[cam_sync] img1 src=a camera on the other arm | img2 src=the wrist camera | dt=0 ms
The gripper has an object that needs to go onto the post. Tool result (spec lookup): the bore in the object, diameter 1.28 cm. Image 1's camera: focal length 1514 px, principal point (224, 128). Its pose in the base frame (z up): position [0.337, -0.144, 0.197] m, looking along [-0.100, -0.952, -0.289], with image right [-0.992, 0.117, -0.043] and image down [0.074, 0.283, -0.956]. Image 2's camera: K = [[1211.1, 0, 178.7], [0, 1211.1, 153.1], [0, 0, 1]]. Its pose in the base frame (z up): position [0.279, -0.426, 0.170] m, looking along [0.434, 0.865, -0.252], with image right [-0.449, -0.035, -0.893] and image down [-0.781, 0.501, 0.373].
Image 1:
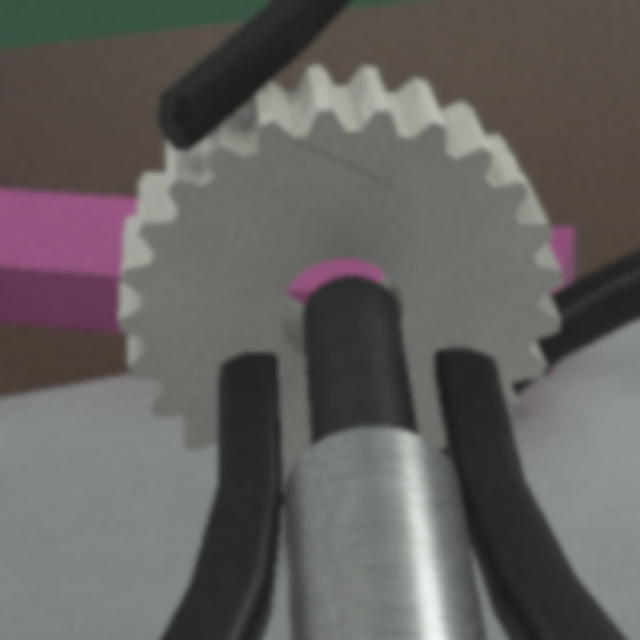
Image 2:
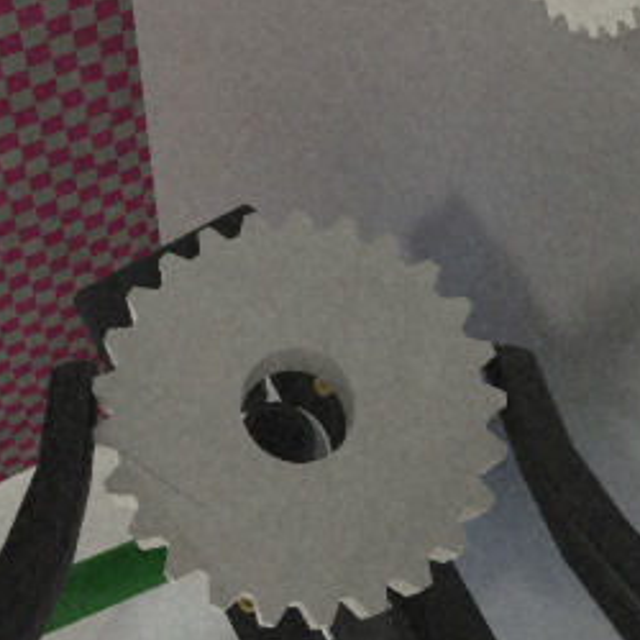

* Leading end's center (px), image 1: (341, 313)
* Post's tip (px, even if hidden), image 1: (349, 308)
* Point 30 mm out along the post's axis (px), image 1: (332, 159)
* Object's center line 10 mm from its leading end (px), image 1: (331, 266)
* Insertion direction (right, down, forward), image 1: [-0.01, 0.48, -0.88]
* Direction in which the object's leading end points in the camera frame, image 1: [0.04, 0.40, -0.92]
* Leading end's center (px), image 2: (292, 423)
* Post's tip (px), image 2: (276, 440)
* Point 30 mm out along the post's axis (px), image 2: (271, 414)
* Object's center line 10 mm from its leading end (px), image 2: (297, 407)
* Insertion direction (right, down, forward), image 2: [0.09, 0.31, 0.95]
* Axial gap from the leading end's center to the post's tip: 2.7 mm
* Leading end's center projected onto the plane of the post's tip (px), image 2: (292, 425)
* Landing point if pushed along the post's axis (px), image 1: (343, 329)
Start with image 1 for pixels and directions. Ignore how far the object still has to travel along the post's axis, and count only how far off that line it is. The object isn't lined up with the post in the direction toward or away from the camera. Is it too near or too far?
Too far
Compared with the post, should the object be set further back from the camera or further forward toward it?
Further forward
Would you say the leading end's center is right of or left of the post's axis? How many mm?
Left, 0.9 mm
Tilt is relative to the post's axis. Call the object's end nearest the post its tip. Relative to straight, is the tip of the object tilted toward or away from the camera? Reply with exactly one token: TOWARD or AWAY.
TOWARD
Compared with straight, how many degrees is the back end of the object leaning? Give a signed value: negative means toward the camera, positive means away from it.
+5°
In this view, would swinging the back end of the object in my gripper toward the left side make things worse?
Yes
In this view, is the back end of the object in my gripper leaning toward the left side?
Yes
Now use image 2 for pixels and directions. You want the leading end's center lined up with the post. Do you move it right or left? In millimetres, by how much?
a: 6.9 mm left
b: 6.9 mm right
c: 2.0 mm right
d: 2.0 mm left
d
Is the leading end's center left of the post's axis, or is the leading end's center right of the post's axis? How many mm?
Right, 2.0 mm
